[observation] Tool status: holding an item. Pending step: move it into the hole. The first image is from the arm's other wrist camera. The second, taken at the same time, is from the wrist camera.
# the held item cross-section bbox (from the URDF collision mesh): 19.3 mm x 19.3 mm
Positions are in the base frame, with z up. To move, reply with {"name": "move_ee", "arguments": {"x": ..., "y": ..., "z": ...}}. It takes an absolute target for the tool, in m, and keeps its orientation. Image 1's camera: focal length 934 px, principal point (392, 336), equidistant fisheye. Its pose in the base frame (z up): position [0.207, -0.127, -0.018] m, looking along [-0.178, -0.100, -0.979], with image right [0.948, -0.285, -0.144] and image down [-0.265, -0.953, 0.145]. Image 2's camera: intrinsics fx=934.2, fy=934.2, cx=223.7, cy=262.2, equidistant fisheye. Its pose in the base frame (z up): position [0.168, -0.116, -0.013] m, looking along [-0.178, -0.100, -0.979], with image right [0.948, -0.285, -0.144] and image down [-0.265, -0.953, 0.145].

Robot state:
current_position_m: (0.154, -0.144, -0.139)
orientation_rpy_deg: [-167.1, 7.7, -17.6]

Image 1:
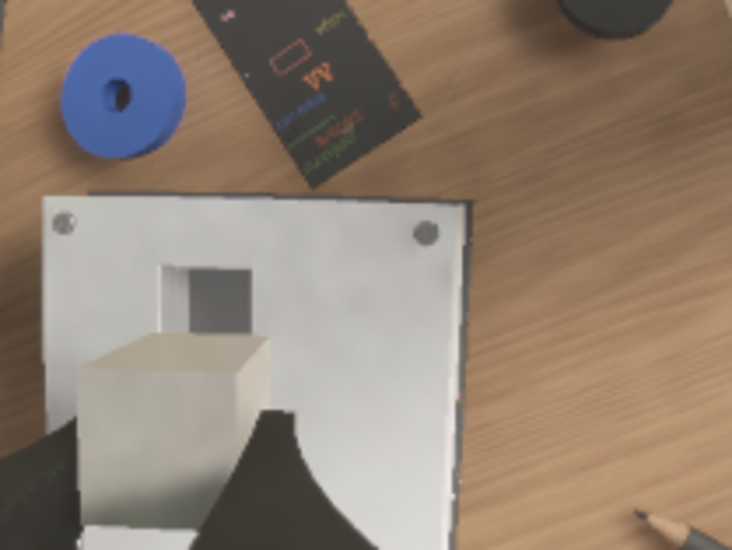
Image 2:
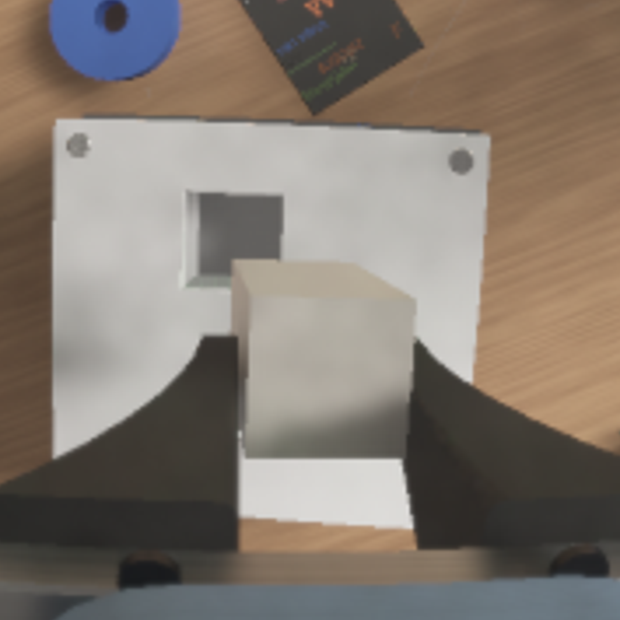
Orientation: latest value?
[-167.1, 7.7, -17.6]

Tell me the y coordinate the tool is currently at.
-0.144
